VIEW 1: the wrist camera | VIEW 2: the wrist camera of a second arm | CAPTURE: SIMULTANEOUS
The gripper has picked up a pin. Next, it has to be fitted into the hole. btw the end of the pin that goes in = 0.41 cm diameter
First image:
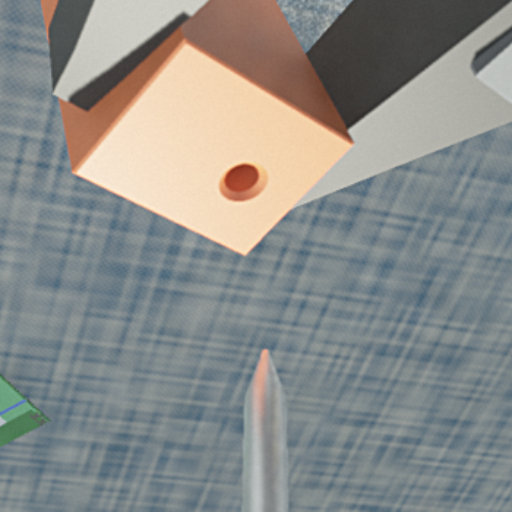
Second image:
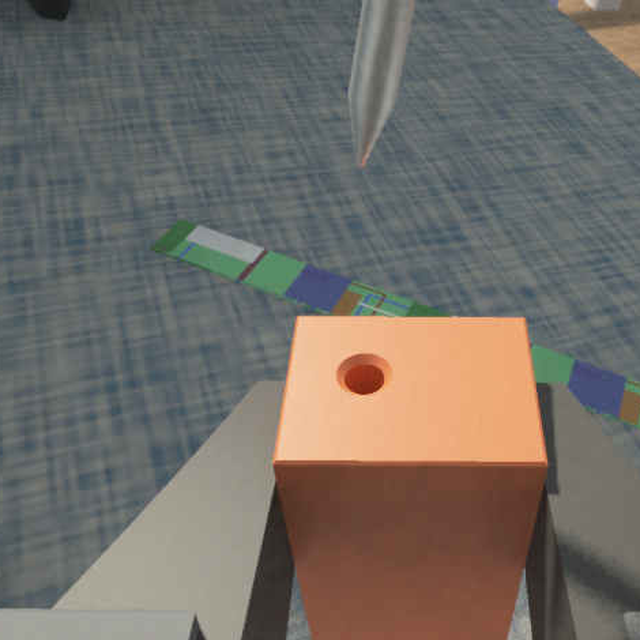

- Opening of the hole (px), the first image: (243,182)
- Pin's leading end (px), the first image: (265,351)
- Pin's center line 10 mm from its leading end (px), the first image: (265,431)
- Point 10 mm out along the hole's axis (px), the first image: (265,237)
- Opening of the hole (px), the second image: (364,374)
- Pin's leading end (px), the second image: (360,165)
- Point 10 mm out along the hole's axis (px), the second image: (360,307)
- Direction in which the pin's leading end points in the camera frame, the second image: [-0.20, 0.81, 0.55]
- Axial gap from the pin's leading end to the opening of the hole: 23 mm
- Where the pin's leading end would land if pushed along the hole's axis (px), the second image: (369,341)
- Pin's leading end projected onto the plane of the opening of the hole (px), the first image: (216,208)
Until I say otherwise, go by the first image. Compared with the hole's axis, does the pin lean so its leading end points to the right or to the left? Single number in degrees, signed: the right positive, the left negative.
15
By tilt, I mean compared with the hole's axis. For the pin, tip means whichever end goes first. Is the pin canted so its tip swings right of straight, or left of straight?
Right
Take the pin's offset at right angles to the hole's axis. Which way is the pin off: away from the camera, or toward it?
away
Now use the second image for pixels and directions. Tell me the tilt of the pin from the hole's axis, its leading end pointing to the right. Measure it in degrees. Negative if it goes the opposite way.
-12
